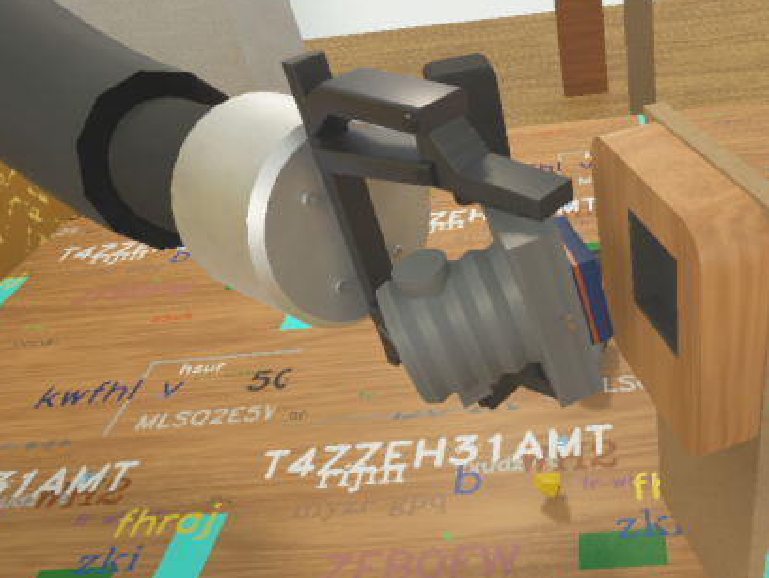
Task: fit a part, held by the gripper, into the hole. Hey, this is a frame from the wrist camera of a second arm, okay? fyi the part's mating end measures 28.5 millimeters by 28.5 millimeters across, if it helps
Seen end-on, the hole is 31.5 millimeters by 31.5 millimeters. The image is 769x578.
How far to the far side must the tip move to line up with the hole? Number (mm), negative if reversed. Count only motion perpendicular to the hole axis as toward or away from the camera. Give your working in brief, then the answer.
Tip at (589, 274), hole at (652, 282)
Gap along the axis ≈ 15.1 mm
Pushed straight in, it lands at (636, 261)
Its miss has a component of 10.4 px to the far side
Scale that way ≈ 1.06 px/mm
Offset = 10.4 / 1.06 = 9.8 mm
Answer: -9.8
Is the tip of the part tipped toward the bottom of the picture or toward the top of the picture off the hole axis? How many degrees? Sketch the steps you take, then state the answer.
Tip at (589, 274)
50 mm back along its center line: (432, 336)
If it were straight, that would be at (426, 320)
The difference has a component of 17.2 px toward the bottom of the picture
At about 3.49 px/mm, that's 17.2 / 3.49 = 4.9 mm
Its back end leans asin(4.9 / 50) = 6° that way, so its tip points toward the top of the picture
Answer: Up, 6°
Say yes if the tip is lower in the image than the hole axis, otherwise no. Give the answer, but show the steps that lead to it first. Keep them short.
Tip at (589, 274), hole at (652, 282)
Gap along the axis ≈ 15.1 mm
Pushed straight in, it lands at (636, 261)
Its miss has a component of 25.0 px toward the top of the picture
Scale that way ≈ 3.39 px/mm
Offset = 25.0 / 3.39 = 7.4 mm
Answer: No
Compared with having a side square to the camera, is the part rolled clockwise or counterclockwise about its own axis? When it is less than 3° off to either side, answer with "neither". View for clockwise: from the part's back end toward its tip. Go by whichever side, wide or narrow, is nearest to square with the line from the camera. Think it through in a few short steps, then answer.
Across its tip, its midline runs from (579, 236) to (598, 309)
Square to the camera, that would run from (573, 231) to (605, 316)
So it's rolled about 35° clockwise
Answer: Clockwise
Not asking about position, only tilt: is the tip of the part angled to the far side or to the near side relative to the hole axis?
Near side
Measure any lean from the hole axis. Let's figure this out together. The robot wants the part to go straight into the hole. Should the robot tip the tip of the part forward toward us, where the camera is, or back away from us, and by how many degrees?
Back away from us, 5 degrees.
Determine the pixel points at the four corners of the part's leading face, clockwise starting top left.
(565, 216), (595, 258), (614, 333), (584, 288)
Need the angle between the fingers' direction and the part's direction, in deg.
56°
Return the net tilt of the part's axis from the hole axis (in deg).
7°
